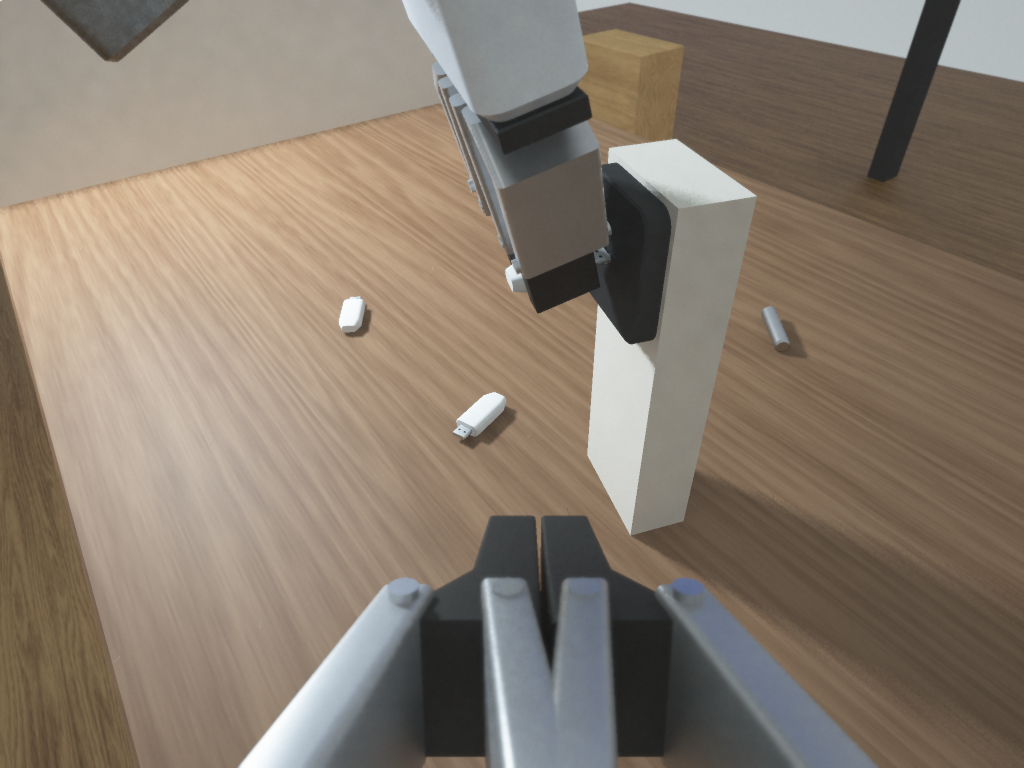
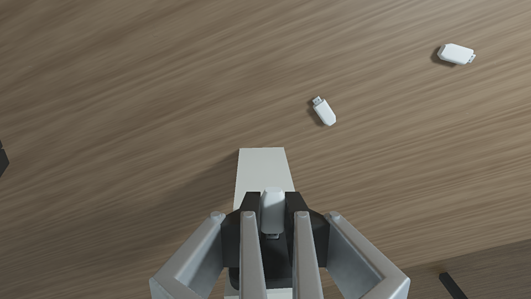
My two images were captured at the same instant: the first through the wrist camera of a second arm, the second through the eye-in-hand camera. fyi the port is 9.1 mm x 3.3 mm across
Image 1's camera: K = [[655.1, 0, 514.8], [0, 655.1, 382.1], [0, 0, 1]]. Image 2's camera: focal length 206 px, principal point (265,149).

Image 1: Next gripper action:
Tilt the grasped plug's rear end 5 degrees toward the top of the picture and 4 degrees nearer to the camera, pivoting on its tip. Turn it 3 degrees anticlockwise, as seen from its rear end. Move the grasped plug 1 mm toward the top of the picture. Then slide it straight in.
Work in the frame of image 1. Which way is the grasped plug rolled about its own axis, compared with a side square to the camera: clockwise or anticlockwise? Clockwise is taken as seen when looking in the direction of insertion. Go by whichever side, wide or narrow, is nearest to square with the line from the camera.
clockwise
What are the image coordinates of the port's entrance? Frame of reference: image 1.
(607,252)
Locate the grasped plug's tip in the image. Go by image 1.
(607,254)
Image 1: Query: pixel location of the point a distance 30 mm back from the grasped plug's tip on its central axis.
(527,275)
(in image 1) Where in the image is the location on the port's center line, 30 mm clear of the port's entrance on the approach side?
(527,266)
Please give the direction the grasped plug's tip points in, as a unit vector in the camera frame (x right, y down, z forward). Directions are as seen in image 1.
[0.95, -0.27, 0.13]
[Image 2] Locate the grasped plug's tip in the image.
(272,237)
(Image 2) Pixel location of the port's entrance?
(272,237)
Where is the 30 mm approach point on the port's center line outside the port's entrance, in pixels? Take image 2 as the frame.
(273,203)
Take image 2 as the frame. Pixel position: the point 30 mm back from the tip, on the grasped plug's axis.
(273,199)
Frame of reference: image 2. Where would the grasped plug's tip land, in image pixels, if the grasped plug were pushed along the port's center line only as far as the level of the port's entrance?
(272,237)
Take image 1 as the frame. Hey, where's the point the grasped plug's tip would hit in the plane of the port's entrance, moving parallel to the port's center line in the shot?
(608,254)
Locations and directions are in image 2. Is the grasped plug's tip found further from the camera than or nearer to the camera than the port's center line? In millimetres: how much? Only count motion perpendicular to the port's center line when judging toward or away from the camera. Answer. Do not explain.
0 mm
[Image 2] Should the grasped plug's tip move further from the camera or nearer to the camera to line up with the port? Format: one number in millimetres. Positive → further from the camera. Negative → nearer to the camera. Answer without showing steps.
0
